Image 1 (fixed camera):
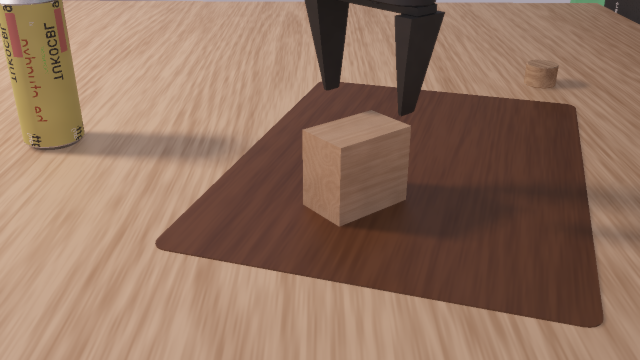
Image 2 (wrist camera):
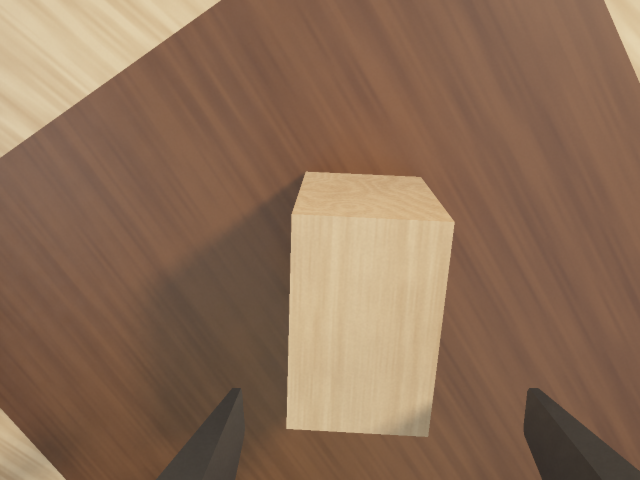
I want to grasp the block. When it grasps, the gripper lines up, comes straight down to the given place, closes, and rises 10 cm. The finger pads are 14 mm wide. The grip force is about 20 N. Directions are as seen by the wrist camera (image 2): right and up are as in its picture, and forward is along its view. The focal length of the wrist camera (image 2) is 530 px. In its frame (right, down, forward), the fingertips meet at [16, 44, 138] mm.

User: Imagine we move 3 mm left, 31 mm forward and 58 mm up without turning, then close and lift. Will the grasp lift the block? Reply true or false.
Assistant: true
